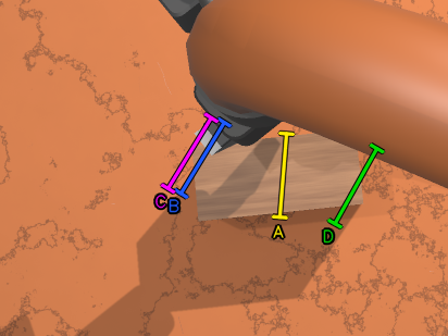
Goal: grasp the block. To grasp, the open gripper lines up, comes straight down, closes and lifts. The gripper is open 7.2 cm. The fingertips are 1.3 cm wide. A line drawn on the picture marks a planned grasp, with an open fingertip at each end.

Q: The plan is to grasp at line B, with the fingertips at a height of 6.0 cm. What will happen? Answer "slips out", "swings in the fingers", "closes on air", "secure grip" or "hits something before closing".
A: slips out
